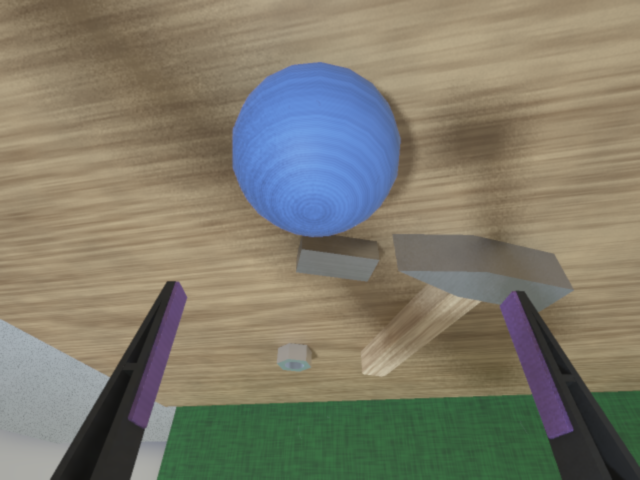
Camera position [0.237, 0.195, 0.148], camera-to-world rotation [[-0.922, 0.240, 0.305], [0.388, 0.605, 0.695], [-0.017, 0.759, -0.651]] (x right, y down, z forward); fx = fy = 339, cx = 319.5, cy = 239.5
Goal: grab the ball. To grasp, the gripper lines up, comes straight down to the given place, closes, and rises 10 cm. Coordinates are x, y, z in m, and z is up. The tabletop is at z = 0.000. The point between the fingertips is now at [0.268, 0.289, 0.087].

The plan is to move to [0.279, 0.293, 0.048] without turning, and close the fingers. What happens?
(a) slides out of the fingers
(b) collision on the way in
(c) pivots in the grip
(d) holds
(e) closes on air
a

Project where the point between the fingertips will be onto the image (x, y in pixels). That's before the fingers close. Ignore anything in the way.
[320, 223]

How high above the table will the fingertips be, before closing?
0.048 m
